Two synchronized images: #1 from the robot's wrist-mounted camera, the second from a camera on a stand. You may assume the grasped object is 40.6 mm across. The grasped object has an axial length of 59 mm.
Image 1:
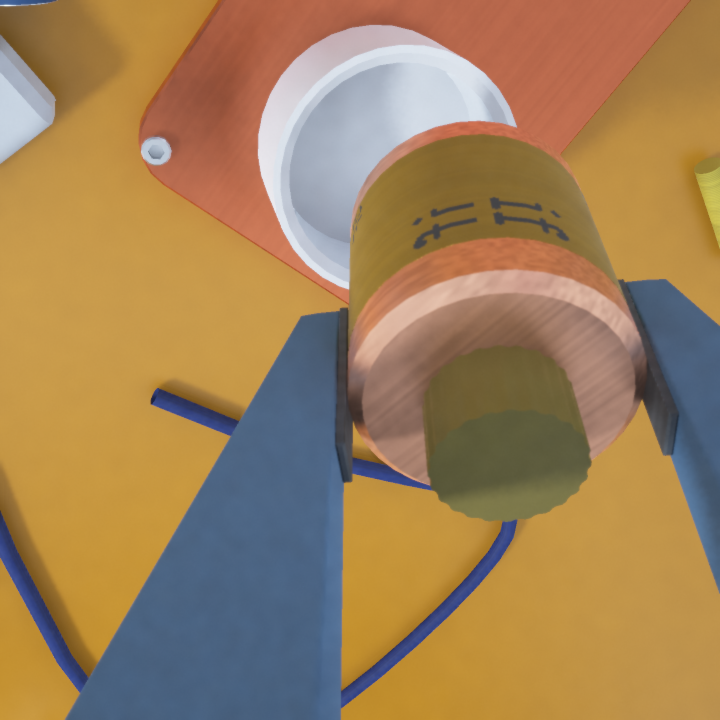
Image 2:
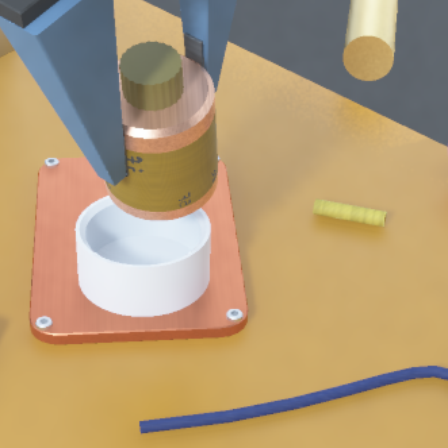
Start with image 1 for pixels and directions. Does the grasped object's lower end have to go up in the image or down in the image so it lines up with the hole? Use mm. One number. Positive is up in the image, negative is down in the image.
2.8
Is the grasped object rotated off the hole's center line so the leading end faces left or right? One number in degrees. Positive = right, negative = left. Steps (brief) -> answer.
Leading end at [465, 224]
50 mm back along its center line: [500, 419]
If it were straight, that would be at [593, 362]
The difference has a component of 80.4 px left
At about 7.23 px/mm, that's 80.4 / 7.23 = 11.1 mm
Its rear end leans asin(11.1 / 50) = 13° that way, so its leading end points right
Answer: 13
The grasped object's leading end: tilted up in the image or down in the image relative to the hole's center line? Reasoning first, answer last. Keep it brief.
Leading end at [465, 224]
50 mm back along its center line: [500, 419]
If it were straight, that would be at [593, 362]
The difference has a component of 55.0 px down in the image
At about 6.57 px/mm, that's 55.0 / 6.57 = 8.4 mm
Its rear end leans asin(8.4 / 50) = 10° that way, so its leading end points up in the image
Answer: Up
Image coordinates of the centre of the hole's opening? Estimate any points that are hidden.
[400, 179]
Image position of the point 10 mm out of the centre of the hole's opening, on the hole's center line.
[414, 196]
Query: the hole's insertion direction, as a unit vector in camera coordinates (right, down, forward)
[-0.22, -0.49, 0.84]
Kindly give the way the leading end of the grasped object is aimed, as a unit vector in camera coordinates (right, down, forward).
[0.00, -0.64, 0.77]
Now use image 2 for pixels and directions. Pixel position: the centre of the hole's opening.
[143, 227]
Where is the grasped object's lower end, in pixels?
[162, 180]
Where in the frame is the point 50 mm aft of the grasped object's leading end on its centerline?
[152, 82]
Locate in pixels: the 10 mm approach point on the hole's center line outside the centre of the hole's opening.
[142, 204]
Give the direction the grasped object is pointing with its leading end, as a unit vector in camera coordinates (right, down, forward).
[-0.03, 0.61, 0.79]
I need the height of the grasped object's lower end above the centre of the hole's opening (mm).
18.7 mm
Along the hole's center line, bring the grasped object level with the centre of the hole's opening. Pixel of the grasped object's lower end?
[162, 222]
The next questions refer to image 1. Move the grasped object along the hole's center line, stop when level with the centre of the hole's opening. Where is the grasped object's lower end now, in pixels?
[434, 190]
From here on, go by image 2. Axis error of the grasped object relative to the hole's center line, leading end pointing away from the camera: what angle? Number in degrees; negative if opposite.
16
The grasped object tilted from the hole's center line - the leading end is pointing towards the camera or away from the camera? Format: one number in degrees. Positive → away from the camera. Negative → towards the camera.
16
